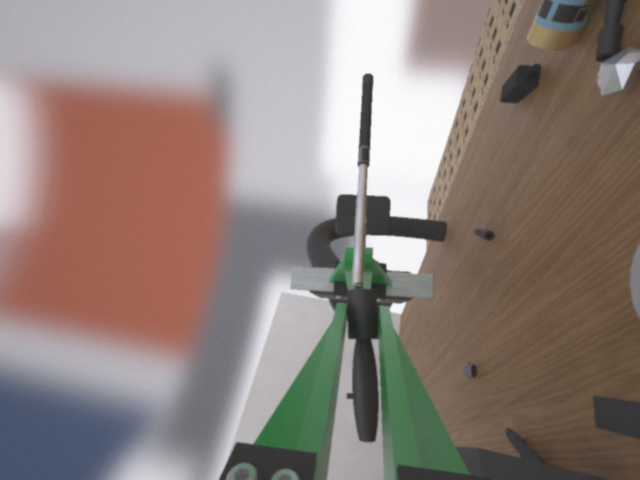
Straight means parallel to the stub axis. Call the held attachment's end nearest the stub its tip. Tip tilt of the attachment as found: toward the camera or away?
As found, the tip is tilted 4° toward the camera.

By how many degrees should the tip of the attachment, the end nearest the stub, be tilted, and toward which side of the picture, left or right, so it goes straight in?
5° to the right

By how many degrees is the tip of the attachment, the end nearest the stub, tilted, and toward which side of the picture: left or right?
5° to the left

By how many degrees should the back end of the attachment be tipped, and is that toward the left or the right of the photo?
5°, toward the left.

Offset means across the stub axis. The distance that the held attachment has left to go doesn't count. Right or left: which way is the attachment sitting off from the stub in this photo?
right

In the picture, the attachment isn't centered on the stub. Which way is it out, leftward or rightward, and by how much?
Rightward, 2 mm

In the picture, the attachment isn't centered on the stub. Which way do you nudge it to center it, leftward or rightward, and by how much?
Leftward, 2 mm
